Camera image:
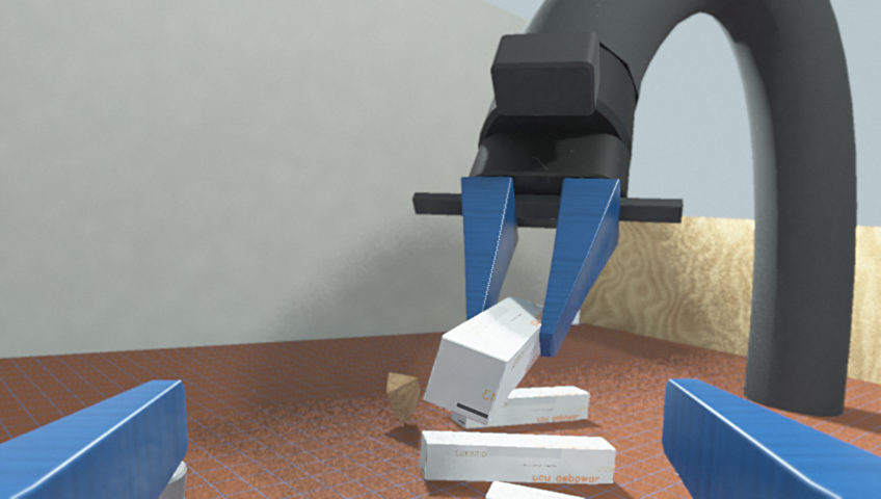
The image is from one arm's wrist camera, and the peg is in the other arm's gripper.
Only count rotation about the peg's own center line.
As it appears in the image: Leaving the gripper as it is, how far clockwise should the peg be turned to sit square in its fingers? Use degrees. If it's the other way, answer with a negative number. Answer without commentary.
-15

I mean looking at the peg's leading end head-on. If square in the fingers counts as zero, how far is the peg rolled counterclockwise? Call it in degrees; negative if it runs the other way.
-15
